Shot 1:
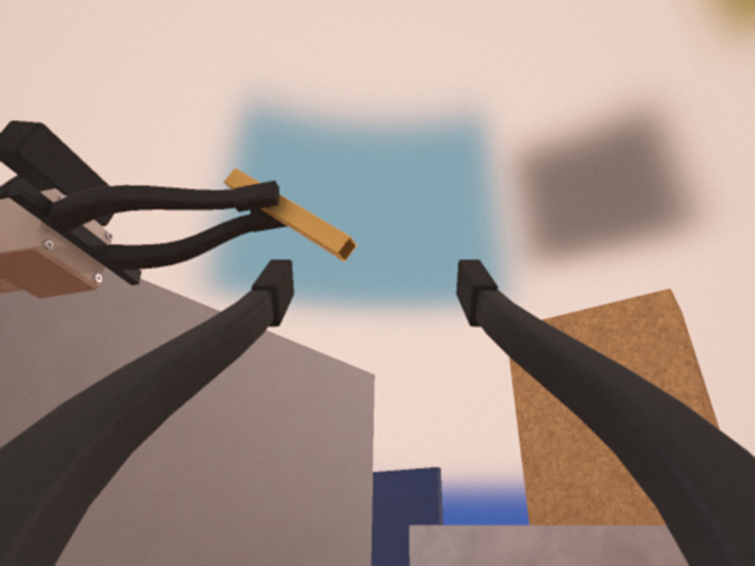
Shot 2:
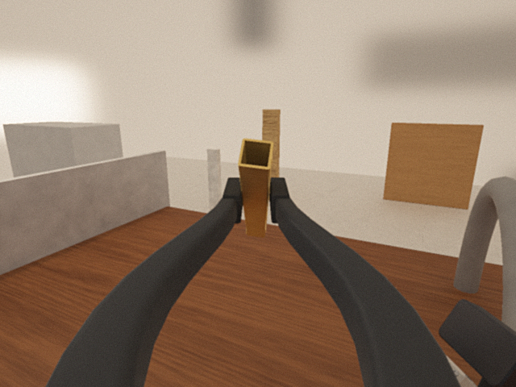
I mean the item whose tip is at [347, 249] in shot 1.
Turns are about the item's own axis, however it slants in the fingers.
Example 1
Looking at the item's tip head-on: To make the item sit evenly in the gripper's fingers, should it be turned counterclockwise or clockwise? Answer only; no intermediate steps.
clockwise
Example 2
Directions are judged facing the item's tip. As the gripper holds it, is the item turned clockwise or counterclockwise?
counterclockwise
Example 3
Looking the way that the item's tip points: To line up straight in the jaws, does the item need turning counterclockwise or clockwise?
counterclockwise
